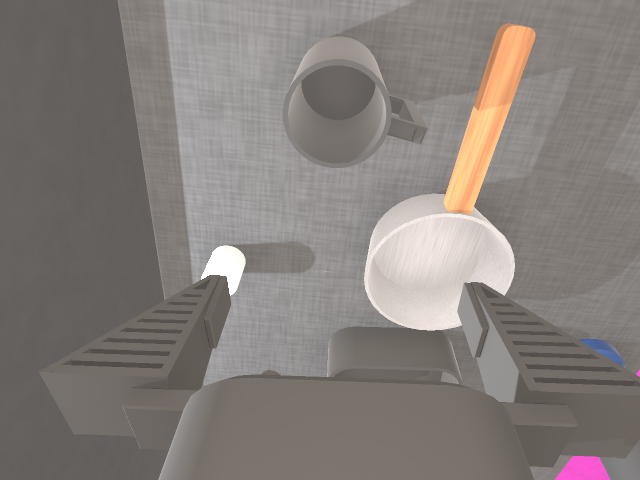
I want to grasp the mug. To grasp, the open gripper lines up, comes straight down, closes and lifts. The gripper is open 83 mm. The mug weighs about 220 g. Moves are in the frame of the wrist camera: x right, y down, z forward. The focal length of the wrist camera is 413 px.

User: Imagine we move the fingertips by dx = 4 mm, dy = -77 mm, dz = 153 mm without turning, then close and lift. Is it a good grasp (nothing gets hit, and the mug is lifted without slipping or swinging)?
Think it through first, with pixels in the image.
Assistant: Open fingertips: [280, 159] and [394, 161]
Their height above the table: 84 mm
Way in: clear.
The fingers overlap it by 19 mm from their tips.
They meet a corner or a slope.
That's too steep for friction to hold.
Answer: No.
